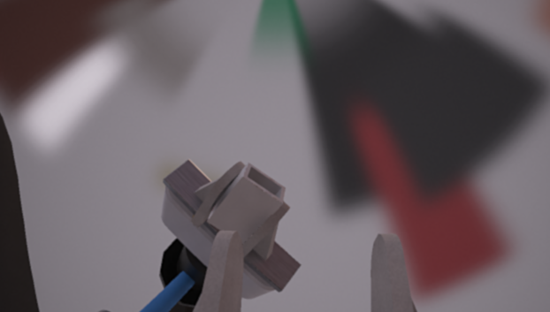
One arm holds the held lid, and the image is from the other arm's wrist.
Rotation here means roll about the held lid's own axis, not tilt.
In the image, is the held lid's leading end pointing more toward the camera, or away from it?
toward
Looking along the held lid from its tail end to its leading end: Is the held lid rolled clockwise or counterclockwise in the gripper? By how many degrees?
clockwise, 18 degrees
